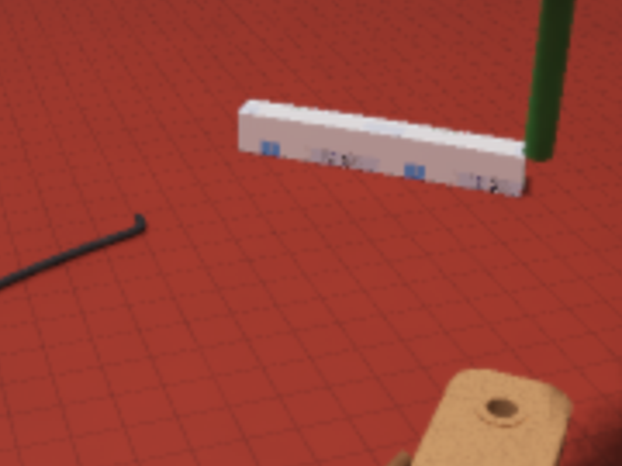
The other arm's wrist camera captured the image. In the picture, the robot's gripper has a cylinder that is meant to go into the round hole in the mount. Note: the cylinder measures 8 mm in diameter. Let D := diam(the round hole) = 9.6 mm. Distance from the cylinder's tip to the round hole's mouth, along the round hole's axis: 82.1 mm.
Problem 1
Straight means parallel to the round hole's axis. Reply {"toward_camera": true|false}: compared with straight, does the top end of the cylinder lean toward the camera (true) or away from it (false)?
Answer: {"toward_camera": true}
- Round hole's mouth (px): [501, 407]
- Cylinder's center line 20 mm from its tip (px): [547, 86]
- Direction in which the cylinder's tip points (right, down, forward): [0.01, 0.72, 0.70]
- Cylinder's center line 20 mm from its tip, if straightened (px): [547, 80]
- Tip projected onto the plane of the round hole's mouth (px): [499, 409]
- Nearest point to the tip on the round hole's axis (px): [540, 151]
